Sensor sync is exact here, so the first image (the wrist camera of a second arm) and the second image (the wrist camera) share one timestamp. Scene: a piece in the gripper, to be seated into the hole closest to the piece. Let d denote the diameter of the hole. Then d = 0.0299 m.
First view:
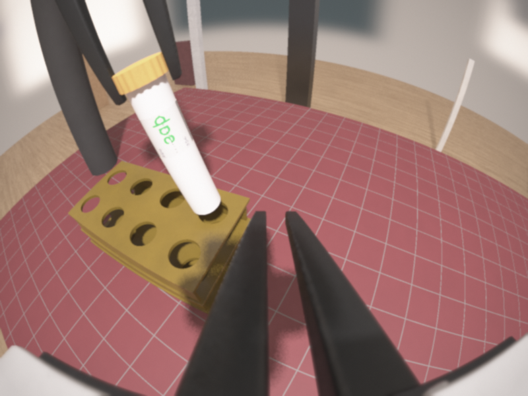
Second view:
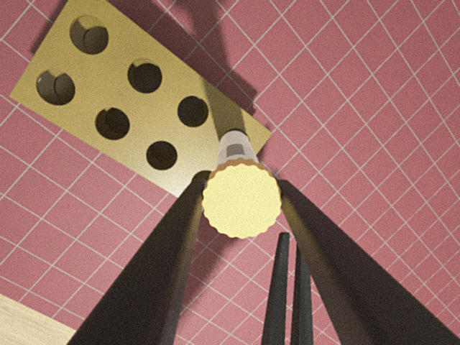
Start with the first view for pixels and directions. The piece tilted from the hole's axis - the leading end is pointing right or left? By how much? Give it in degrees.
Right, 11°

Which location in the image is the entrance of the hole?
(213, 211)

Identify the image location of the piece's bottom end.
(206, 203)

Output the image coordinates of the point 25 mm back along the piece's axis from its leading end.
(195, 184)

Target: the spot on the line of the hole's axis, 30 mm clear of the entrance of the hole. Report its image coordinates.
(207, 189)

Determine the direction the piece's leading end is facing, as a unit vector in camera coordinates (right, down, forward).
[0.19, 0.65, 0.73]

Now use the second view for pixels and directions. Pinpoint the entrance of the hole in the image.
(235, 143)

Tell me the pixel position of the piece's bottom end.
(234, 145)

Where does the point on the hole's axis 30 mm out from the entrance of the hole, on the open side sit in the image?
(243, 149)

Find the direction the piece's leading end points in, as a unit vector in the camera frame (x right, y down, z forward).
[0.00, -0.26, 0.97]

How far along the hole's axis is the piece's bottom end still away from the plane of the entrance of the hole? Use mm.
13.5 mm

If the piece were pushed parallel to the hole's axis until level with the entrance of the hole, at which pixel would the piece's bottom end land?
(231, 143)

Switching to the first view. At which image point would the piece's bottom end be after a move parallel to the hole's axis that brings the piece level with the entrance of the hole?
(208, 212)

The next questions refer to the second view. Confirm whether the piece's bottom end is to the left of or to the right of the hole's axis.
Left
